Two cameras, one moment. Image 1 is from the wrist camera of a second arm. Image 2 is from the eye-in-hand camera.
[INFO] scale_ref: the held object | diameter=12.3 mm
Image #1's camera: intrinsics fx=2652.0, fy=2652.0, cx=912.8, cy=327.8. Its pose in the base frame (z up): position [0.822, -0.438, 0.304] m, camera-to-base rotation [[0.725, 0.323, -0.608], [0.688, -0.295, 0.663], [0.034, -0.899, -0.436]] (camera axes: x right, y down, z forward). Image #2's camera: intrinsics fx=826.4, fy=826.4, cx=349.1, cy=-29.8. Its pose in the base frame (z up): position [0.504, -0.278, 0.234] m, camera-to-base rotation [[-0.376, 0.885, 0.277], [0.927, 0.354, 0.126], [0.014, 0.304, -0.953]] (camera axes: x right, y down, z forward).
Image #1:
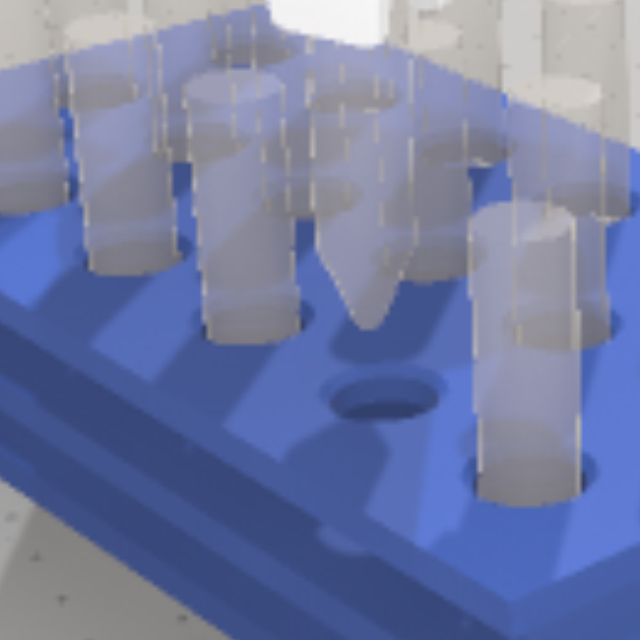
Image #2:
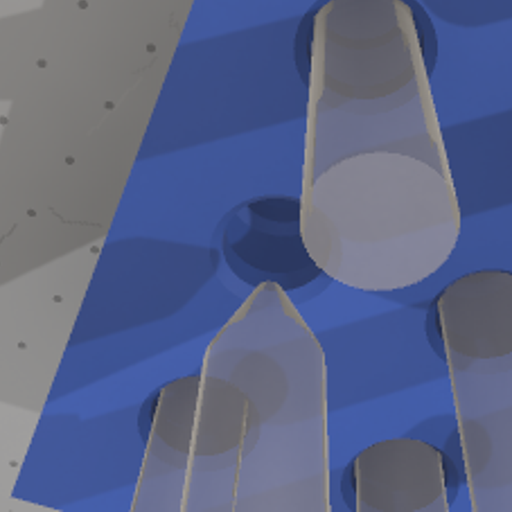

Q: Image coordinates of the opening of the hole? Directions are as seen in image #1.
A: x=383, y=391
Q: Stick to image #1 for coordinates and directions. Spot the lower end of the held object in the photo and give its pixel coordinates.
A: x=368, y=324
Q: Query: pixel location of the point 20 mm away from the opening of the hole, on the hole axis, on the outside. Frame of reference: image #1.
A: x=375, y=250
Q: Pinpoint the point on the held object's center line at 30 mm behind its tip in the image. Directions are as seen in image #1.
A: x=360, y=101
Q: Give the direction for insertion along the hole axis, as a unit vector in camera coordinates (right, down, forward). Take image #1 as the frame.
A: [-0.03, 0.90, 0.44]
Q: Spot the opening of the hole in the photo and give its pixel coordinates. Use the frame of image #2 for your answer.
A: x=276, y=252
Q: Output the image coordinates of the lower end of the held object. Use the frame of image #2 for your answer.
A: x=268, y=292
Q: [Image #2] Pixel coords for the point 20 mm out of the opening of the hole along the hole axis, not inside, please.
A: x=262, y=375
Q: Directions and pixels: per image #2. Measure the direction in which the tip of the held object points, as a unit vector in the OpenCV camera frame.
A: [-0.05, -0.30, 0.95]
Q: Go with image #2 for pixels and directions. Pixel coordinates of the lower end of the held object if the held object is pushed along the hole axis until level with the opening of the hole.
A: x=274, y=241
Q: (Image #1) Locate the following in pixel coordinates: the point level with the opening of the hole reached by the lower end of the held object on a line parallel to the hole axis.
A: x=372, y=389
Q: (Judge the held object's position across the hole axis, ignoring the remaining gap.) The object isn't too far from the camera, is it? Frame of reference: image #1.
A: Yes, it is.
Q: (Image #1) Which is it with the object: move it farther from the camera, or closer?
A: Move it closer to the camera, 0.8 mm.
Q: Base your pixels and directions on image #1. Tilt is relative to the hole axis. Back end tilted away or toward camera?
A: away
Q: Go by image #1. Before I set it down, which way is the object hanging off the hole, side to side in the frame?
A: Left
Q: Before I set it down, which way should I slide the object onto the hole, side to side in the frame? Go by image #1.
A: Right
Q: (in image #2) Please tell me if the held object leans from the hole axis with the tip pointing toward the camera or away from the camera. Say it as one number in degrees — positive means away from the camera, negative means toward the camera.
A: 0.4
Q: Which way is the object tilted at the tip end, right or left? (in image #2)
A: Left
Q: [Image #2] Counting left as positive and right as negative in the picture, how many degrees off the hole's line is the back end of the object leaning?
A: -2.2°
